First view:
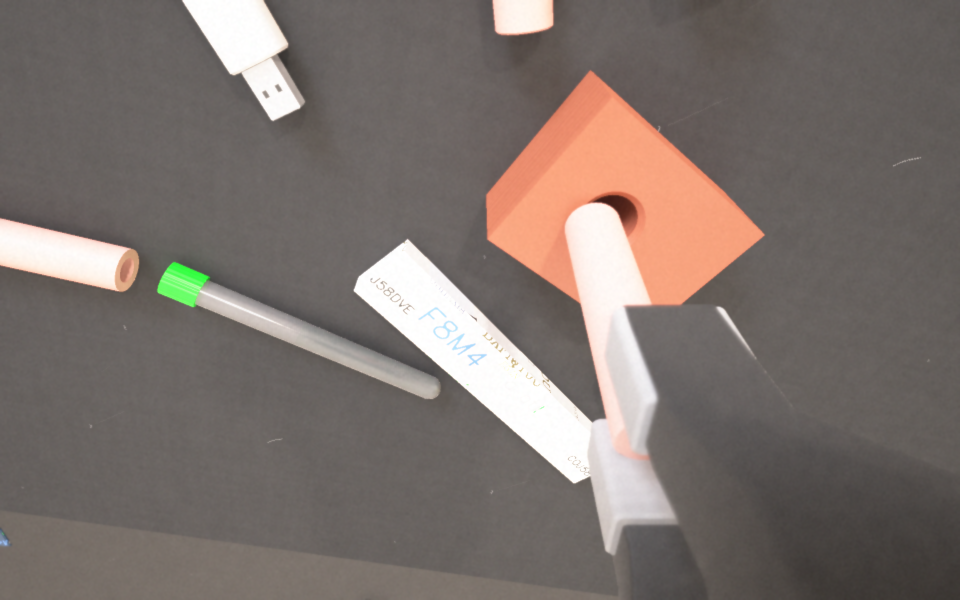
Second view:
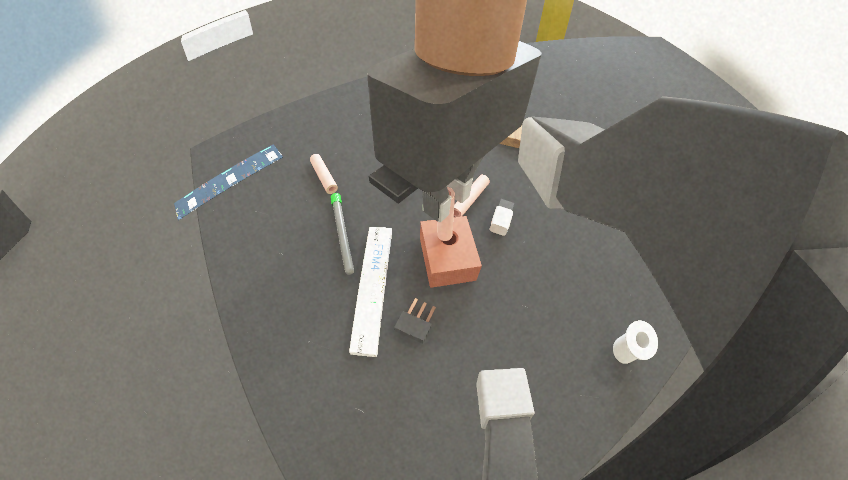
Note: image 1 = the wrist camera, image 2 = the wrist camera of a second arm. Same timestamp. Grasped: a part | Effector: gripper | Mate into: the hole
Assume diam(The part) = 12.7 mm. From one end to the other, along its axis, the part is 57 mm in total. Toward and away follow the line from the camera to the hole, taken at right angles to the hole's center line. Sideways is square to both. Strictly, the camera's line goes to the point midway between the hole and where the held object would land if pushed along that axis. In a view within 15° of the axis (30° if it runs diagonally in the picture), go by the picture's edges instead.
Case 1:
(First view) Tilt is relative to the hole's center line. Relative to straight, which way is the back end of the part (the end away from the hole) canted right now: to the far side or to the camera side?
Far side
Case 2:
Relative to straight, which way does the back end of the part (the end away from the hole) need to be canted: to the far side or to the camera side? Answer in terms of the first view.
Camera side
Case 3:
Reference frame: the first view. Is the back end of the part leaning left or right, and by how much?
Left, 3°
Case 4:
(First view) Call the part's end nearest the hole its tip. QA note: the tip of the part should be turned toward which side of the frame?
Left
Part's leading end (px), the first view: x=592, y=227
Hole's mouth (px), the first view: x=610, y=223
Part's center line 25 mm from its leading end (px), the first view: x=613, y=297
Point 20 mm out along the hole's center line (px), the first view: x=630, y=268
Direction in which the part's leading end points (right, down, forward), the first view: [-0.01, -0.66, 0.75]
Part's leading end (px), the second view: x=444, y=234
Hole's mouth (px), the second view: x=449, y=237
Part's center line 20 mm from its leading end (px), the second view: x=445, y=221
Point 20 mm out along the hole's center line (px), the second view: x=451, y=223
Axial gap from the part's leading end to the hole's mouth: 0.9 mm
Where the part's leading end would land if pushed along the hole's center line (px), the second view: x=444, y=234
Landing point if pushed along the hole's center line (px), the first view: x=591, y=225
